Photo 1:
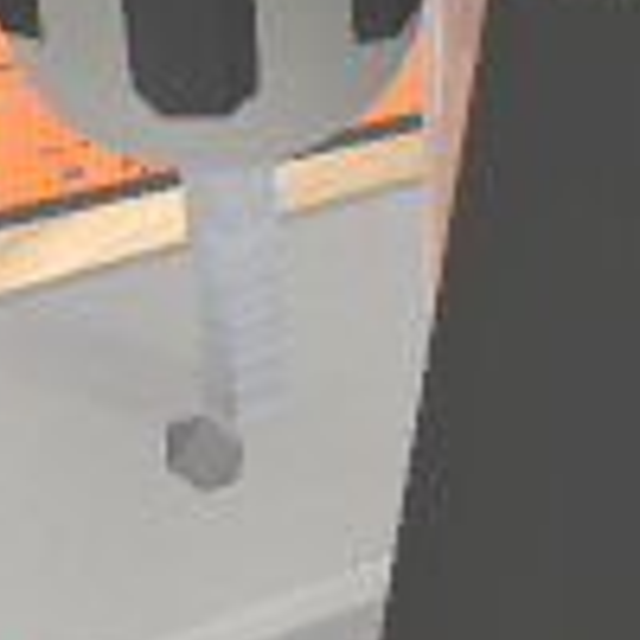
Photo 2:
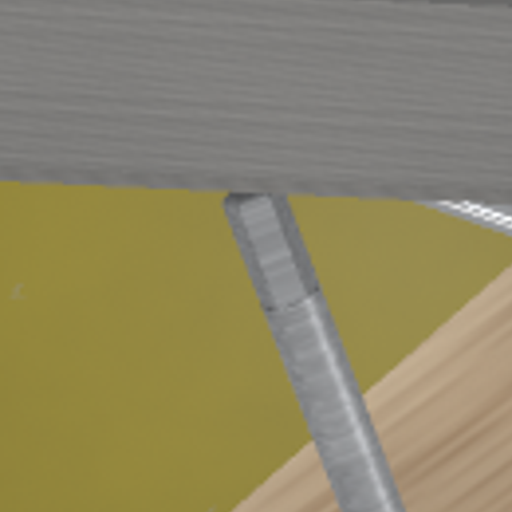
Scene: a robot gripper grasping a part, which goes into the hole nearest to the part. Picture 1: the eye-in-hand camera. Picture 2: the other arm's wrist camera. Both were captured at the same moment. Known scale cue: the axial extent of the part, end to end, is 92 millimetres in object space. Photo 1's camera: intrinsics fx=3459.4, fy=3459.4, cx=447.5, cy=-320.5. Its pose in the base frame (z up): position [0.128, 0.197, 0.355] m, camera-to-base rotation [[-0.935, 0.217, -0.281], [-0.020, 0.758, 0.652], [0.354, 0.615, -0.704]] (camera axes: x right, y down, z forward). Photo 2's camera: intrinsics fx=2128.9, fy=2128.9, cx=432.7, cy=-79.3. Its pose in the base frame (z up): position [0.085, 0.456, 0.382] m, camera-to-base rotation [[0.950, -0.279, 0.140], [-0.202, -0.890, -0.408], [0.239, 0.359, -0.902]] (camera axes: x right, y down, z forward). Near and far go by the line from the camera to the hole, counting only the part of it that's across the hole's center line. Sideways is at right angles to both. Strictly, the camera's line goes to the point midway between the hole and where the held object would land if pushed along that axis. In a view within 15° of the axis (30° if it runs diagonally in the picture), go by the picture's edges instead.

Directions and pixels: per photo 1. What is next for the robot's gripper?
Tilt the part's tail end 15.4° to the right and 16.4° away from the viewer, pivoting on its tip. Turn it 7.8° anticlockwise, as seen from its tail end. Move the part 3.0 mm toward the viewer. Then slide it straight in.
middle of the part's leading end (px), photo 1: [245, 392]
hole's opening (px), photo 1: [203, 452]
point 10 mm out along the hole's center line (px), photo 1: [258, 364]
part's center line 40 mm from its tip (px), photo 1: [218, 47]
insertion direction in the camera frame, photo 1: [-0.37, 0.67, 0.65]
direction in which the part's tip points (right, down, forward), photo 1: [-0.01, 0.61, 0.79]
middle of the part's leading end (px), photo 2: [249, 188]
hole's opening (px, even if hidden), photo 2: [282, 155]
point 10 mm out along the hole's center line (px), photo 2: [276, 272]
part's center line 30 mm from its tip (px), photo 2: [368, 497]
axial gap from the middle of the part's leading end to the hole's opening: 3.3 mm
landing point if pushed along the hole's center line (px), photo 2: [251, 149]
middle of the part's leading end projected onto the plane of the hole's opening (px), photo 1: [227, 421]
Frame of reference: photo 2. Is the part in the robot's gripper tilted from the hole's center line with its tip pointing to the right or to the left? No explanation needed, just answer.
left
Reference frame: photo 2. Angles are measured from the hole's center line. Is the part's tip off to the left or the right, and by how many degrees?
The left, 22.1°
